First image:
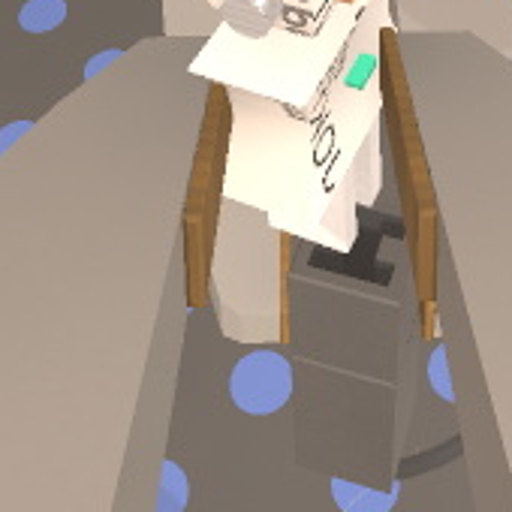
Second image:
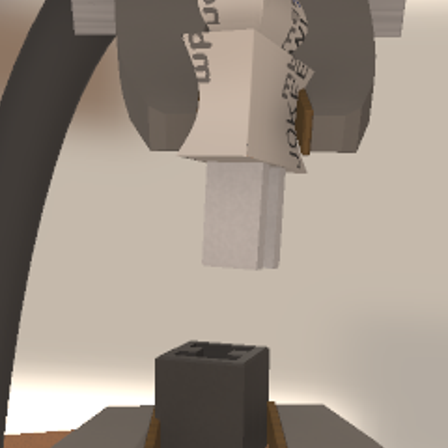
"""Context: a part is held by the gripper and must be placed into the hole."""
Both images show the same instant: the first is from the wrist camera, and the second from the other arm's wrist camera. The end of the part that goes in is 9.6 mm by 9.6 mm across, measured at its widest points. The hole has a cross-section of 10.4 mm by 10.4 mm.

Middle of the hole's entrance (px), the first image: [359, 241]
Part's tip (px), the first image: [326, 208]
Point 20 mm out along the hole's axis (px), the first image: [360, 133]
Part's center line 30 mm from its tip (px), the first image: [311, 18]
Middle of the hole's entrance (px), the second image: [214, 351]
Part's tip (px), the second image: [241, 267]
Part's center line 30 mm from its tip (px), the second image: [252, 77]
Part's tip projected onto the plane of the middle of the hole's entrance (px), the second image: [239, 345]
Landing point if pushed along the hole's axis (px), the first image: [327, 276]
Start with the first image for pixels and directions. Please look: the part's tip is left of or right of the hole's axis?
Left
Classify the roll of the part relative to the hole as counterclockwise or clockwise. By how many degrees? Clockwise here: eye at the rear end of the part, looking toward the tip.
Clockwise, 7.2°
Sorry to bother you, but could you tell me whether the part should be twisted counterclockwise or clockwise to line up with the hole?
Counterclockwise
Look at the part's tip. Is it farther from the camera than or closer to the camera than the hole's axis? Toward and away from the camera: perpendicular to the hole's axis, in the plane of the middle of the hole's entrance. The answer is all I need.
Closer
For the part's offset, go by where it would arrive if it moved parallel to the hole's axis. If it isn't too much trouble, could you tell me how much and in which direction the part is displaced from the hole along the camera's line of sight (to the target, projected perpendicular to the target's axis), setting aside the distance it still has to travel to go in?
5.0 mm toward the camera
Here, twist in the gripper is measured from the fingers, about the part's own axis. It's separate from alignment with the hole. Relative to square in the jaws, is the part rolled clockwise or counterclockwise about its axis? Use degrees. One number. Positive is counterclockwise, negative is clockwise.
-26.2
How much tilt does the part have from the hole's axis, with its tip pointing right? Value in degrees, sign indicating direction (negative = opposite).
+2.2
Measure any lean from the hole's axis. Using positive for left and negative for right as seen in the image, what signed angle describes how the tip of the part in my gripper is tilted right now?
-2.2°
